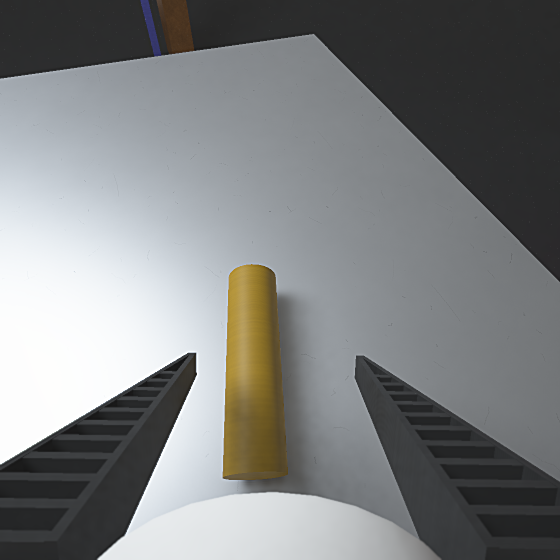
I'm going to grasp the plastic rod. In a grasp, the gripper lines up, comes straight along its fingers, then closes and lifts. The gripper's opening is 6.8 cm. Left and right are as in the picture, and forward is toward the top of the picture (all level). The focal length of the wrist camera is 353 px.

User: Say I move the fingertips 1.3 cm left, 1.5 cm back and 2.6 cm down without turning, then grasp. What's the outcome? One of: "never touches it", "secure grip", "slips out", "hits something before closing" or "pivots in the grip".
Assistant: secure grip
